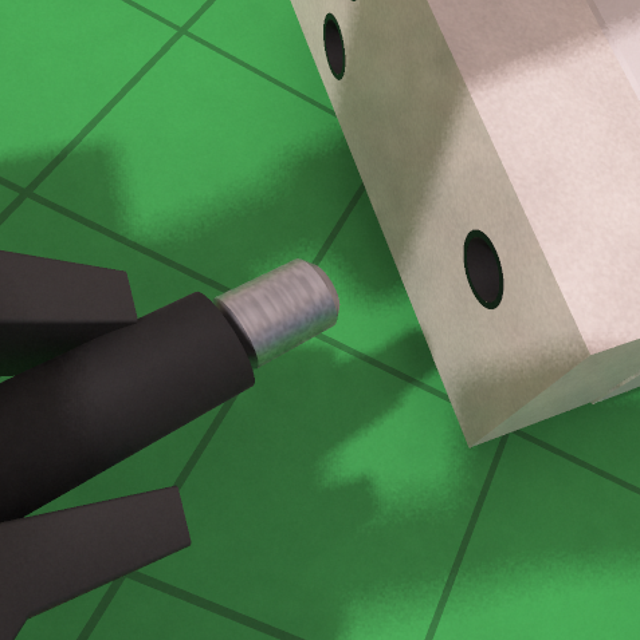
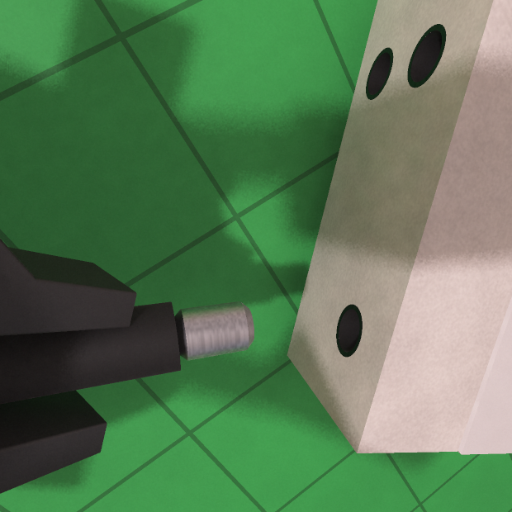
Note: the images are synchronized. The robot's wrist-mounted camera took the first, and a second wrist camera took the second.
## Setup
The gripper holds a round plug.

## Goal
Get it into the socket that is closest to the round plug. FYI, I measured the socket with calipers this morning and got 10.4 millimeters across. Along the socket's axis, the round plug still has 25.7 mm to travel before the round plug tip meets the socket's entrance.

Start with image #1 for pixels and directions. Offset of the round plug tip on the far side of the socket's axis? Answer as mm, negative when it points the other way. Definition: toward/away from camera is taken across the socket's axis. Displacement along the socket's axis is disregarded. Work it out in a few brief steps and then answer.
Image #1: leading end at (323, 288), socket at (482, 269)
Image #2: leading end at (250, 324), socket at (348, 330)
Let g be the gap along the axis, d the offset away from image #1's camera, and s the offset downward in image #1
s ≈ -2.6 mm
In image #1 it looks 20.6 mm out along the axis: 0.9 g + 0.44 d + 0.01 s = 20.6
In image #2 it looks 1.4 mm across the axis (down is positive): -0.63 d + 0.78 s = 1.4
Solving: g = 25.6 mm, d = -5.4 mm
Answer: -5.4

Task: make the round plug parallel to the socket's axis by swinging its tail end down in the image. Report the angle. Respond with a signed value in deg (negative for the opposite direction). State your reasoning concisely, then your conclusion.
Leading end at (323, 288)
30 mm back along its center line: (83, 412)
If it were straight, that would be at (55, 349)
The difference has a component of 67.4 px down in the image
At about 9.27 px/mm, that's 67.4 / 9.27 = 7.3 mm
Its tail end leans asin(7.3 / 30) = 14° that way, so its leading end points up in the image
Answer: -14

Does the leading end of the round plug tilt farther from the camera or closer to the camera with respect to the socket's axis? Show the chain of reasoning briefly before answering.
If it were straight, the round plug would be seen about 77° from end-on
It's seen about 69° from end-on
Its tail end leans 77 - 69 = 8° closer to the camera, so its leading end points farther from the camera
Answer: farther

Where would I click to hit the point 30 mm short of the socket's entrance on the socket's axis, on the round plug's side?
(288, 316)

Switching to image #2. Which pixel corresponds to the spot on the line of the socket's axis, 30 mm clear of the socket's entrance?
(223, 313)

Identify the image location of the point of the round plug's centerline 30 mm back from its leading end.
(76, 351)

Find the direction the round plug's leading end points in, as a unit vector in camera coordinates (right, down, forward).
[0.90, -0.12, 0.41]

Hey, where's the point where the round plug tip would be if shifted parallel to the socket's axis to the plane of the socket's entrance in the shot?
(360, 338)

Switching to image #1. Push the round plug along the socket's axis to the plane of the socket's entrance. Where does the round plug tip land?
(494, 249)

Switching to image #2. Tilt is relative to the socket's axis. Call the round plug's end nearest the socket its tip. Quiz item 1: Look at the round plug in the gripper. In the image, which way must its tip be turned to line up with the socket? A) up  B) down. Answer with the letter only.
B

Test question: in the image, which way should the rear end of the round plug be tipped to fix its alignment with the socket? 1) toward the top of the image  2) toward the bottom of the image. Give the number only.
1
